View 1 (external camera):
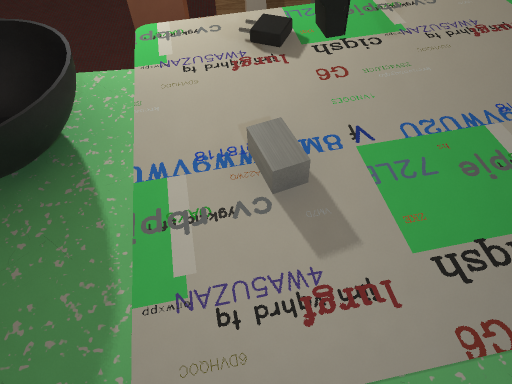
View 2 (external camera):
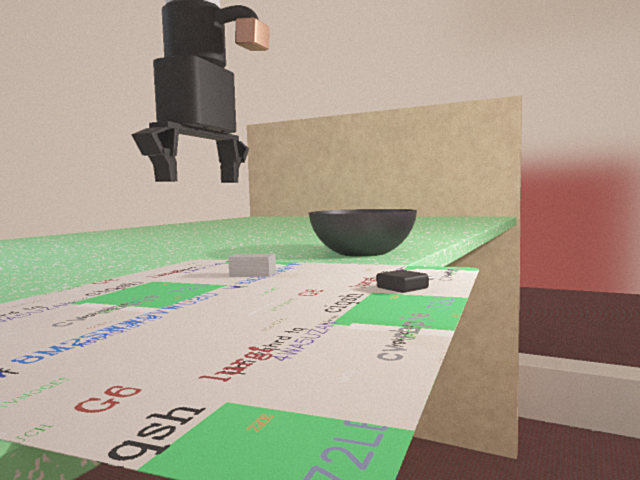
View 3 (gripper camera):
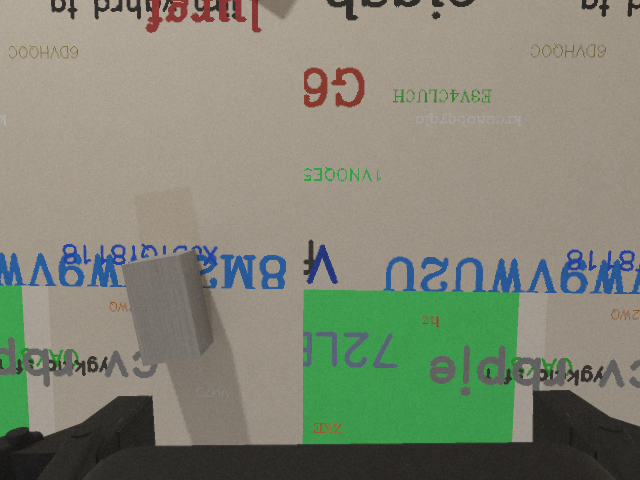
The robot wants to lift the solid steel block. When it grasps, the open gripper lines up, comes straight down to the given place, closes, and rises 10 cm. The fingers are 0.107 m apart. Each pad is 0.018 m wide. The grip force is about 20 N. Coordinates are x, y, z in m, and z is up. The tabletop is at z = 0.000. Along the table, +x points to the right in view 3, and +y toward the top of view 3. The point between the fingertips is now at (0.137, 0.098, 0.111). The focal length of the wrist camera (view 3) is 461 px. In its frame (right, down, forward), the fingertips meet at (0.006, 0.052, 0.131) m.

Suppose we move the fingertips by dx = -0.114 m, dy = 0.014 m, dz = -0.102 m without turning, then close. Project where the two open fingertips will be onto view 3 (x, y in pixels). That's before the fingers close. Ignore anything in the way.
(11, 297) and (218, 292)

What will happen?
It's held firmly, and lifts cleanly.
